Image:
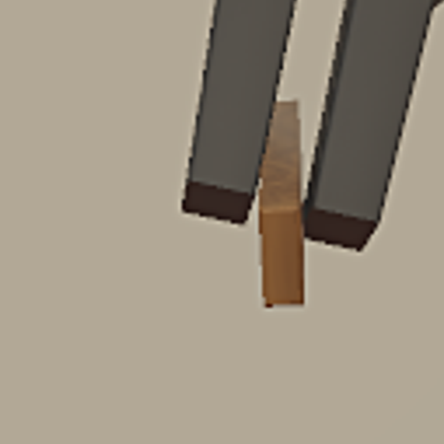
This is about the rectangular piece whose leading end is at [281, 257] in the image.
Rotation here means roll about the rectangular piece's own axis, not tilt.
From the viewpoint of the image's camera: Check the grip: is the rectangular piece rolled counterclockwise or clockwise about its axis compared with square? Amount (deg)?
counterclockwise, 15 degrees
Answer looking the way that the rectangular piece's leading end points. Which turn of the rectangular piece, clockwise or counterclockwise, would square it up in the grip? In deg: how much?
counterclockwise, 15 degrees
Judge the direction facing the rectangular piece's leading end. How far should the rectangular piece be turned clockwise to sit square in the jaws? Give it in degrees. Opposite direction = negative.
15
